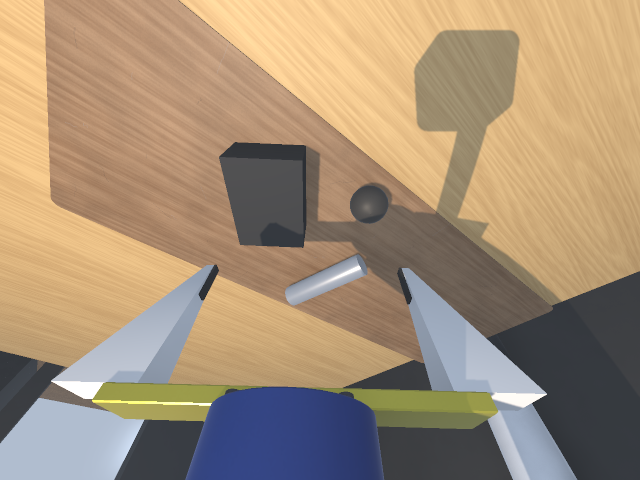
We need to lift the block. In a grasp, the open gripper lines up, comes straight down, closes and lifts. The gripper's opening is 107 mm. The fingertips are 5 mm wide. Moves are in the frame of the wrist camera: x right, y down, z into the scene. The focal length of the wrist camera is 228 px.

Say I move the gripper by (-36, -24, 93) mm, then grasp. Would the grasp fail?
No.

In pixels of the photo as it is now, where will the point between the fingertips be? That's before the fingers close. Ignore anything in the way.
(276, 233)
